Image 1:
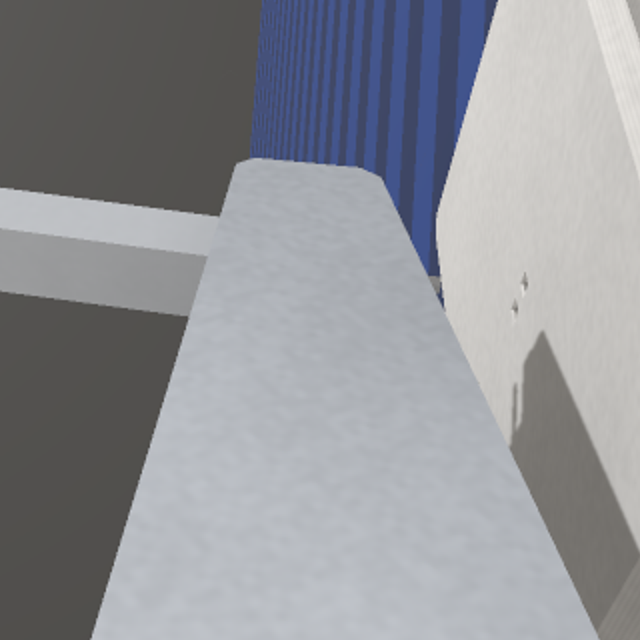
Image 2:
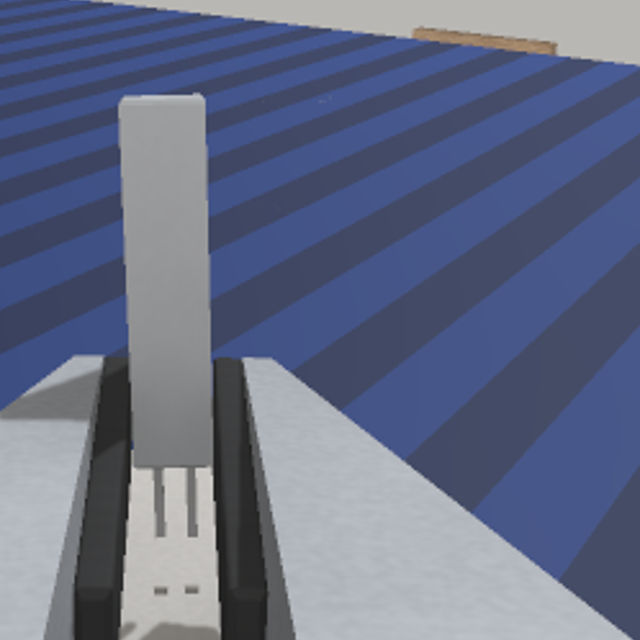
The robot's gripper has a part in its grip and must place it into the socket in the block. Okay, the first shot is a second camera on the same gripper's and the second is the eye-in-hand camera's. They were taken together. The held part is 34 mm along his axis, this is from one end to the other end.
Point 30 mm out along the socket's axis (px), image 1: (60, 258)
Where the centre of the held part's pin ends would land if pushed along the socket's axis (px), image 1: (520, 305)
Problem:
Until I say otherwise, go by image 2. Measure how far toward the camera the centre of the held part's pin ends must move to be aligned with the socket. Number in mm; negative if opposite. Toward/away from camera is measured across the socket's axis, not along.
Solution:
-0.7
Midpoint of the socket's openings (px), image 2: (175, 589)
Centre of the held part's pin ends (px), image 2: (176, 535)
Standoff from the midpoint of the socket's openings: 5.6 mm
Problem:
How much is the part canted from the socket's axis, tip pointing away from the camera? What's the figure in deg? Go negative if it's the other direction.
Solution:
-6
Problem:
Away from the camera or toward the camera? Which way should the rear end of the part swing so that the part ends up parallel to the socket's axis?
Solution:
Toward
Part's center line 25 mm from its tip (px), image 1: (56, 247)
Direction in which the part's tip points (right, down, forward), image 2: [0.02, 0.95, 0.30]
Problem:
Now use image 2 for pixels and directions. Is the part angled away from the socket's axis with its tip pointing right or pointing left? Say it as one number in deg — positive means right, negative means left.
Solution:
2
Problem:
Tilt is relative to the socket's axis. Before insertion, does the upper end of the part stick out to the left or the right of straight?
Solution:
left
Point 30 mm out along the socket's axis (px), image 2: (180, 238)
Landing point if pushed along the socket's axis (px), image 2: (175, 594)
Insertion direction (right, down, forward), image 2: [-0.02, 0.92, 0.39]
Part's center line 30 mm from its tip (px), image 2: (164, 156)
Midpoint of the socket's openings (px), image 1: (519, 298)
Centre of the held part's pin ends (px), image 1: (436, 298)
